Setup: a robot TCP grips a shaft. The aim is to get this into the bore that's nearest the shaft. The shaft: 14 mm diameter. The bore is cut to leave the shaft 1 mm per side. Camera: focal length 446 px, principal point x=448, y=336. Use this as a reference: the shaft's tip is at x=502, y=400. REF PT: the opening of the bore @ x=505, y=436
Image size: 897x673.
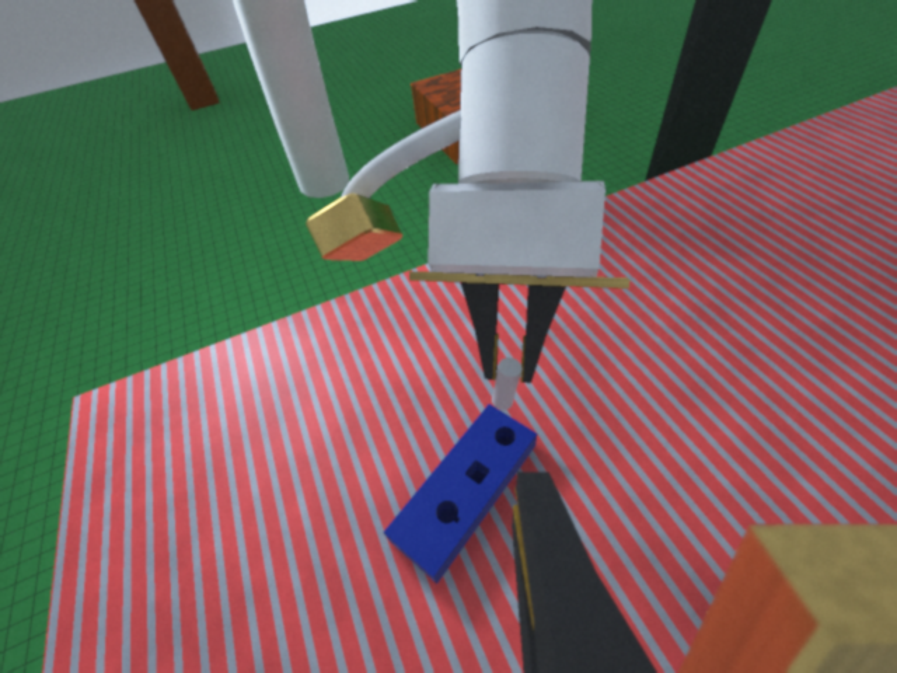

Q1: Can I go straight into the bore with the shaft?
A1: No. Swing the shaft's upper end 6° to the left, pivoting on its lower end. Move the shaft 2.2 mm to the right. Then guide it straight in.
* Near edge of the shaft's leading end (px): x=502, y=409
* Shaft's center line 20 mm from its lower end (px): x=506, y=384
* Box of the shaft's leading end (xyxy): [492, 391, 512, 409]
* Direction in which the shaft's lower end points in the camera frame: [-0.02, 0.62, 0.78]
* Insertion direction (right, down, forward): [0.09, 0.63, 0.77]
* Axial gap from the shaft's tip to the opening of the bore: 51.1 mm
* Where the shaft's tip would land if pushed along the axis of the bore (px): x=502, y=435
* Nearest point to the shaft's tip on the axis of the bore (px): x=505, y=401
